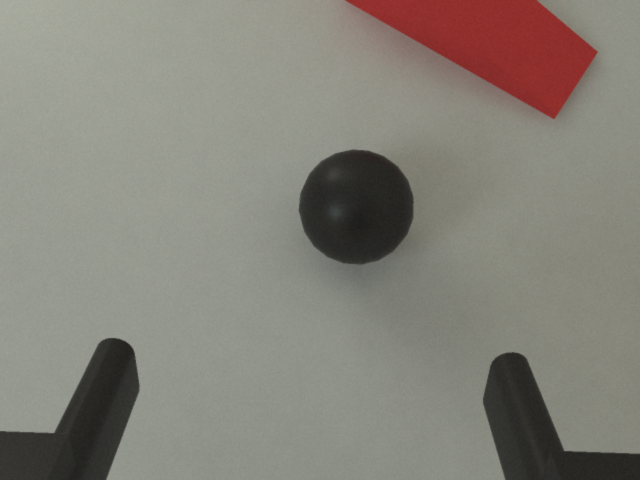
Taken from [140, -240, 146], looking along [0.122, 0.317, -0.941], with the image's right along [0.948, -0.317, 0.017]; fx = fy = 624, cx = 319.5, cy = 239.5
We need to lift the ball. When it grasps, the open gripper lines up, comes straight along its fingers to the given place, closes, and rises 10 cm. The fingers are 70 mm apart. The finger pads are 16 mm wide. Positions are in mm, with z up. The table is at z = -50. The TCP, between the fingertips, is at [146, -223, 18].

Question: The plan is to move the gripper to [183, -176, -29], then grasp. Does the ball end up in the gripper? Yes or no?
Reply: Yes

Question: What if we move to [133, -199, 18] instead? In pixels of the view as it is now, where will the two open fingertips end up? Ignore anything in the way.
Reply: [54, 277] and [384, 289]

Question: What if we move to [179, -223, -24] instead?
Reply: [297, 349] and [552, 359]

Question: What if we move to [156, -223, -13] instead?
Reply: [210, 370] and [488, 380]

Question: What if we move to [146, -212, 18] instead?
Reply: [128, 315] and [464, 327]

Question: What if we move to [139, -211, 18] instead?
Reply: [96, 323] and [432, 336]

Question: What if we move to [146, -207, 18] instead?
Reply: [123, 295] and [455, 307]

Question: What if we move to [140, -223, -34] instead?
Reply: [166, 399] and [416, 408]

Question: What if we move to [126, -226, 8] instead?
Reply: [61, 418] and [391, 430]
